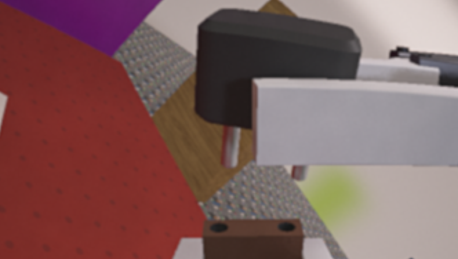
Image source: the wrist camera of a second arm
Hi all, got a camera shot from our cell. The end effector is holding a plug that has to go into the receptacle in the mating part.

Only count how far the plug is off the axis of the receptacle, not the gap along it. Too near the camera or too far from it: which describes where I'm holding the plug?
Too far from it.

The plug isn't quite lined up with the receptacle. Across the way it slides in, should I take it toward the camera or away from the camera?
toward

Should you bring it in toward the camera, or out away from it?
In toward the camera

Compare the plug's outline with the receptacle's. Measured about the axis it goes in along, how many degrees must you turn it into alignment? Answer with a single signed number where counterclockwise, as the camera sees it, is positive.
+12 degrees

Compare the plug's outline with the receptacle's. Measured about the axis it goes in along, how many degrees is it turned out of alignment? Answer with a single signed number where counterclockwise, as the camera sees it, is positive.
-12 degrees

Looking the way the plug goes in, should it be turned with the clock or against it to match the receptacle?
Against it

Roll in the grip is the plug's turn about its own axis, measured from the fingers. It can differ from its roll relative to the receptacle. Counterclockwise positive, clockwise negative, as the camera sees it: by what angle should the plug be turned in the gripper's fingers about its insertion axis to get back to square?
16°

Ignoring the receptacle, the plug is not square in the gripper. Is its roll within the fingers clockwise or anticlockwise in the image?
Clockwise

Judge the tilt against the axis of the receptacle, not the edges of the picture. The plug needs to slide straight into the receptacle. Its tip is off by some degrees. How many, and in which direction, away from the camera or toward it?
9 degrees, away from the camera.

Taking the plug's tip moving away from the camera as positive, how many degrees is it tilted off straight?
9°

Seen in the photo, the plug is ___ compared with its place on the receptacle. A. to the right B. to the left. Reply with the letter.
A

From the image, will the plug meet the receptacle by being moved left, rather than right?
Yes

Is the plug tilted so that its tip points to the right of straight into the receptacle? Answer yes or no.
no
